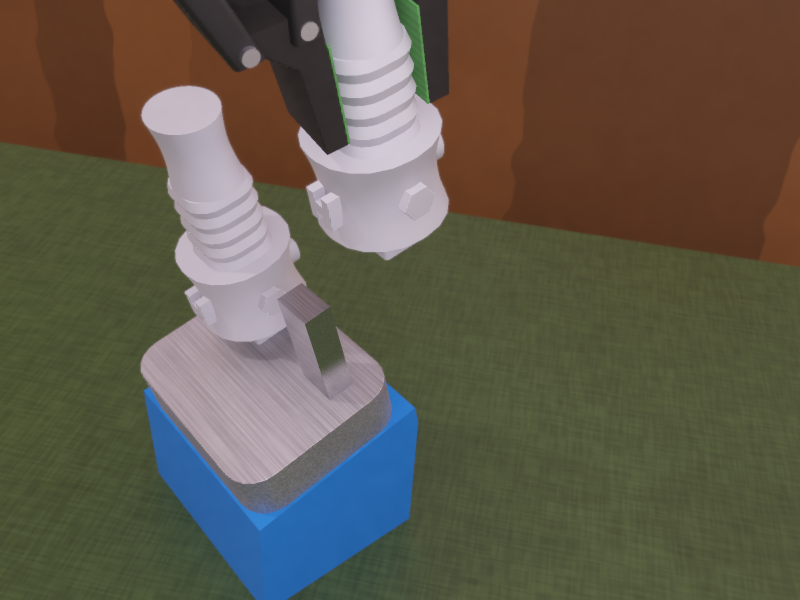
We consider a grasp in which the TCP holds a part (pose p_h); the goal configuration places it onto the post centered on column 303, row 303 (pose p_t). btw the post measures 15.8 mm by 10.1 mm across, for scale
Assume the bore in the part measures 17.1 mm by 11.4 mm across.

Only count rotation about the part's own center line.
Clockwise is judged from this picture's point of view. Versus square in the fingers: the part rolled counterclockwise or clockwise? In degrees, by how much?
7° counterclockwise
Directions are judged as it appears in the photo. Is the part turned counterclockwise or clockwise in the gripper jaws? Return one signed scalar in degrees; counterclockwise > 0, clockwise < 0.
7
